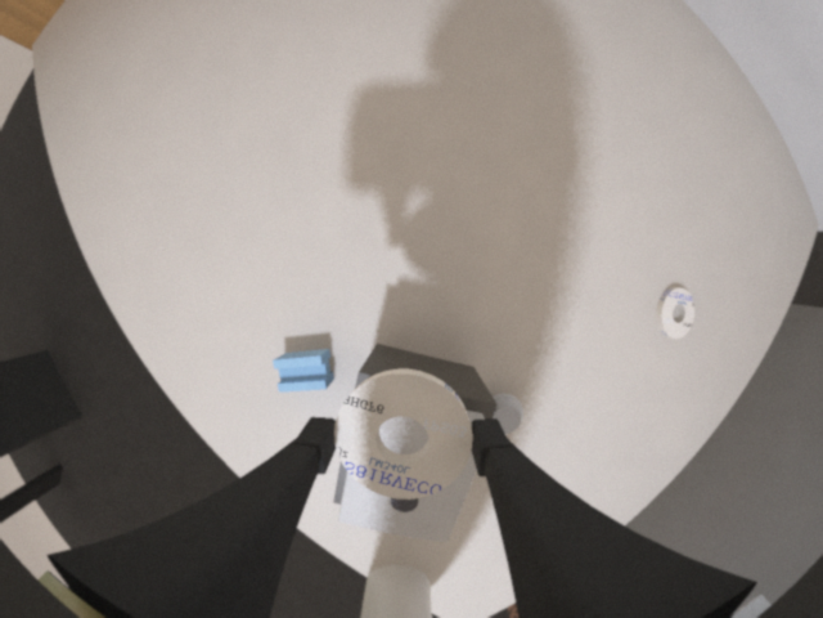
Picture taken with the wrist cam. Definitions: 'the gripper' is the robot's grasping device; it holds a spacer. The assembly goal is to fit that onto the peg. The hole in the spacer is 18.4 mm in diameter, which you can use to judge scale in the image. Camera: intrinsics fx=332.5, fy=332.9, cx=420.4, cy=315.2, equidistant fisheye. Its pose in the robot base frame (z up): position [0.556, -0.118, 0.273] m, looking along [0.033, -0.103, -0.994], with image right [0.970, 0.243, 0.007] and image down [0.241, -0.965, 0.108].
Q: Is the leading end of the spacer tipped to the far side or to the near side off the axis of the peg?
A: far side
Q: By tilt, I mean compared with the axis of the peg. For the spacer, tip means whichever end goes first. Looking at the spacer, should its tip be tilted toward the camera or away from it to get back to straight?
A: toward
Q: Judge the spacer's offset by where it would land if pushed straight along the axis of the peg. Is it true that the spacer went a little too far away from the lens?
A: No
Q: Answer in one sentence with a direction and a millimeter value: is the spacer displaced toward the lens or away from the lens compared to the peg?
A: It is displaced 41.4 mm toward the lens.
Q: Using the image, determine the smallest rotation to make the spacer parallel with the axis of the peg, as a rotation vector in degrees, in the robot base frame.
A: [4, 3, 0]
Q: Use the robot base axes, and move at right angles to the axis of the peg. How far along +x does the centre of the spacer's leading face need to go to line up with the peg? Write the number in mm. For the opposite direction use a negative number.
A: 8.9
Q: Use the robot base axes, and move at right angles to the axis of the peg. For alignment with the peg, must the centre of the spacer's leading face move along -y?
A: yes
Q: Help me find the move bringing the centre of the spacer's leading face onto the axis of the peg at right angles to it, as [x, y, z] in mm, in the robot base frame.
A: [8.9, -40.5, 0.0]
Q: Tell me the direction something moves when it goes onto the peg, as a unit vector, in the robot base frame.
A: [0.00, 0.00, -1.00]
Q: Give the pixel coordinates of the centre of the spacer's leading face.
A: x=404, y=432
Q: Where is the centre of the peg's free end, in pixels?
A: x=404, y=502
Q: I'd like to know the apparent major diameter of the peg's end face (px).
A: 28 px
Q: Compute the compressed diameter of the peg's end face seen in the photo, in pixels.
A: 21 px
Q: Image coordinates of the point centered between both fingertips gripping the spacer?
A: x=403, y=434
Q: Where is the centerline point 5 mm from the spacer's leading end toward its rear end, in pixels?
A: x=403, y=437
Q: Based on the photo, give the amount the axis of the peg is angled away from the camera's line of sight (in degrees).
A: 38°
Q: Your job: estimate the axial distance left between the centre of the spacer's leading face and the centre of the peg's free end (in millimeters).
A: 10.7 mm
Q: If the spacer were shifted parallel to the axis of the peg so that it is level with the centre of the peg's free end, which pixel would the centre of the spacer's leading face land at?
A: x=405, y=420
